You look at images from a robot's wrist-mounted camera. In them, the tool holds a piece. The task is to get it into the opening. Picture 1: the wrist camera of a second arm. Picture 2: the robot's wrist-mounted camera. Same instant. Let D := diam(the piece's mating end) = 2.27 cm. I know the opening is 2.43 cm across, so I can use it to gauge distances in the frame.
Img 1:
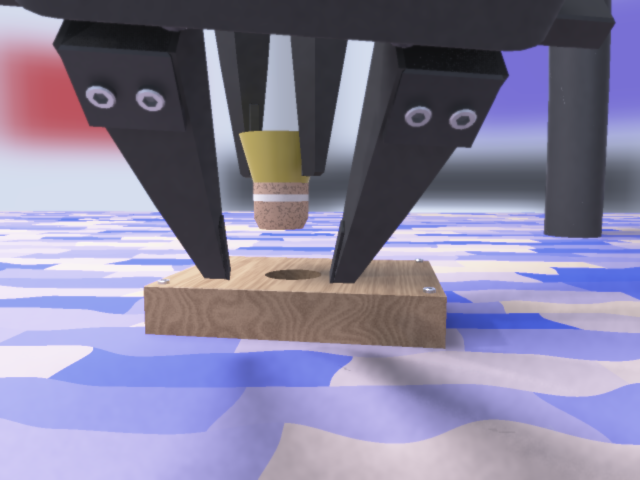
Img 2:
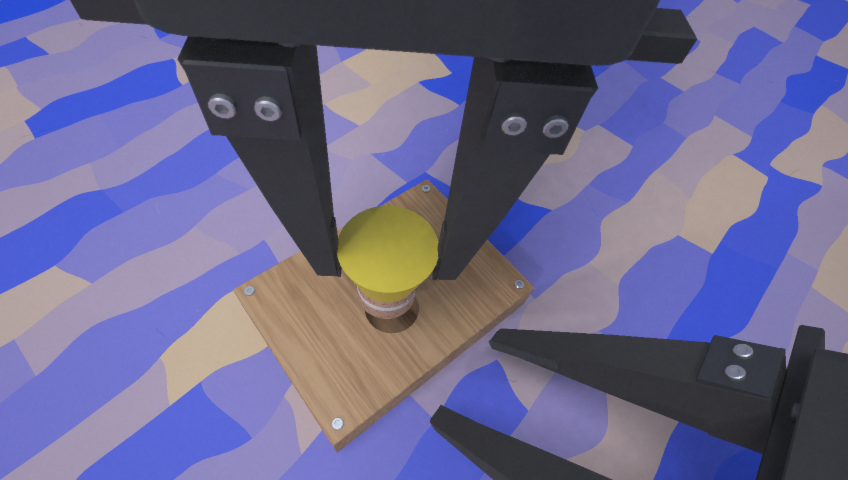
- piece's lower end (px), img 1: (281, 228)
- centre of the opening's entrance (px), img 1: (293, 274)
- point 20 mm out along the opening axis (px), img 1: (293, 227)
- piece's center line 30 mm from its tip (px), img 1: (280, 155)
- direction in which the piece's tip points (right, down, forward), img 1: [0.00, 0.99, 0.11]
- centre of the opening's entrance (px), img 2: (391, 307)
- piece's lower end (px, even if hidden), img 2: (386, 296)
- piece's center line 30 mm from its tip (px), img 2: (387, 259)
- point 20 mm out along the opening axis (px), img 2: (393, 287)
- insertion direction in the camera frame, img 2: [-0.09, 0.54, 0.84]
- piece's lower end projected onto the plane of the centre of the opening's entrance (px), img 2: (385, 316)
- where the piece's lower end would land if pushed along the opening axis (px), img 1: (281, 274)

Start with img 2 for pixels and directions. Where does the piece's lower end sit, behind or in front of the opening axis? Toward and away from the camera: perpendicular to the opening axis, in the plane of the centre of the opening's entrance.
in front

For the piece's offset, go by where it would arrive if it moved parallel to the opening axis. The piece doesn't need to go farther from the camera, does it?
Yes, it does.

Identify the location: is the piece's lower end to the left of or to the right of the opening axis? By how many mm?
left, 3 mm

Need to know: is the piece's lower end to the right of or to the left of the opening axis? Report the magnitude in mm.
left, 3 mm
